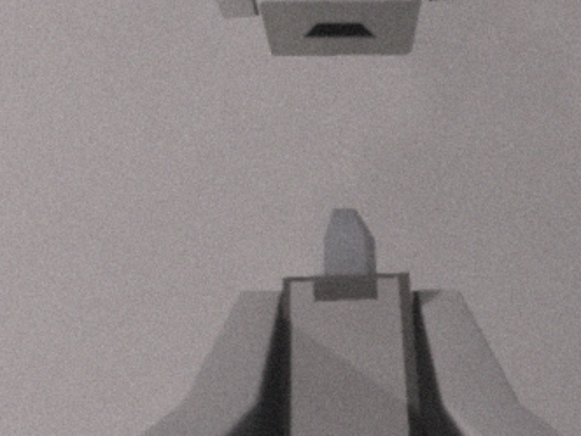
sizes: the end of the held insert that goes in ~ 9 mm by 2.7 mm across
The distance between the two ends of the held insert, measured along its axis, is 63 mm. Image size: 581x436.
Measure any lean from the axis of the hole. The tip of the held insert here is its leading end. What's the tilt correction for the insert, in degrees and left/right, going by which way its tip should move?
2° right

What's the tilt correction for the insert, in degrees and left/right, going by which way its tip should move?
2° right

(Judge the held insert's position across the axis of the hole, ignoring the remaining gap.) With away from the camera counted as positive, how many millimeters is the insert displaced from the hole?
8.2 mm

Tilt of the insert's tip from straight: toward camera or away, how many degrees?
Toward, 5°
